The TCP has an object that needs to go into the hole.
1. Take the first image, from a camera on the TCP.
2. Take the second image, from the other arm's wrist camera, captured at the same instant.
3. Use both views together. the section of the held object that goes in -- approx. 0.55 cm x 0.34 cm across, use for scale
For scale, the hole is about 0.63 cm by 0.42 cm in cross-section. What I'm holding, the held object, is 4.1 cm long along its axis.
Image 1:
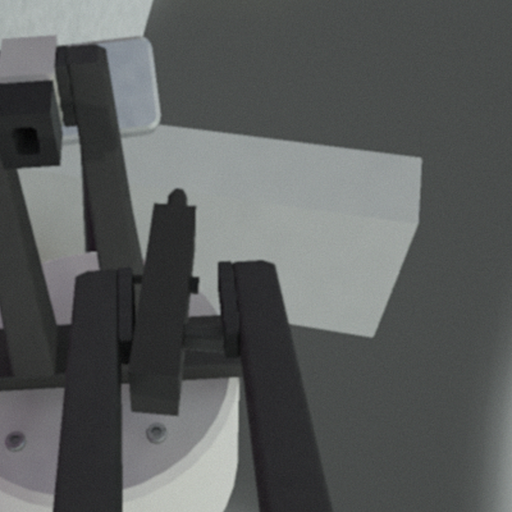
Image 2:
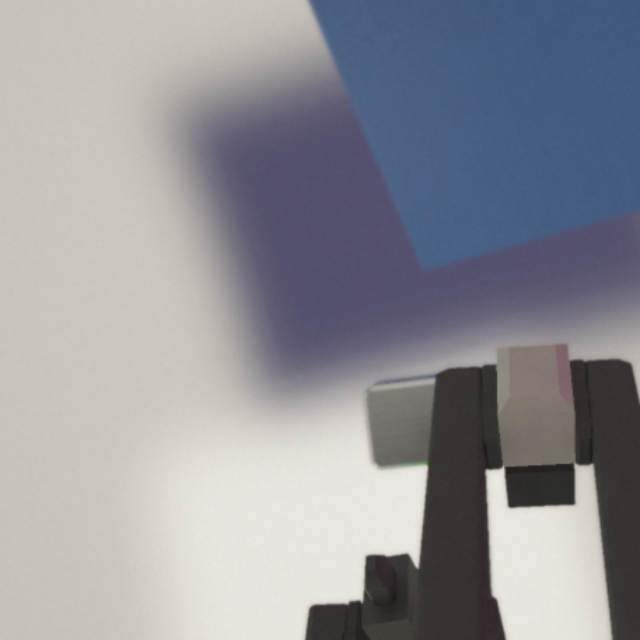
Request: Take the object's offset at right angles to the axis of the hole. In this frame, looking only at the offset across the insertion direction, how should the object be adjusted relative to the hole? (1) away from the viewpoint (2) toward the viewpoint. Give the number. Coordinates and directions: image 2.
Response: 1

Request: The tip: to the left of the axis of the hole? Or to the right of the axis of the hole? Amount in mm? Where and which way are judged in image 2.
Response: Left, 27.3 mm

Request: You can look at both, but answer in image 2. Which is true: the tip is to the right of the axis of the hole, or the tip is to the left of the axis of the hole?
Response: Left

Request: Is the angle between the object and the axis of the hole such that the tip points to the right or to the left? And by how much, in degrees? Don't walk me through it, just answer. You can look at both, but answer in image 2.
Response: Left, 8 deg

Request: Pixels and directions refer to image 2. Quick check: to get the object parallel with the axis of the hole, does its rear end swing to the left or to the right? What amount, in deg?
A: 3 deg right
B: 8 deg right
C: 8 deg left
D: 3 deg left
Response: C
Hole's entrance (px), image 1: (26,142)
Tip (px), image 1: (179,193)
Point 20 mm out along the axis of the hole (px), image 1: (17,228)
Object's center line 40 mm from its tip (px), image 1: (154,389)
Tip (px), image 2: (370,562)
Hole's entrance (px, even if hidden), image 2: (539,472)
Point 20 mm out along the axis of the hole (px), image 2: (543,541)
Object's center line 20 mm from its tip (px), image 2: (407,624)
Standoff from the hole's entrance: 2.5 mm
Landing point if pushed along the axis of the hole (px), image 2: (367,553)
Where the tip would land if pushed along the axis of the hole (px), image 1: (178,183)
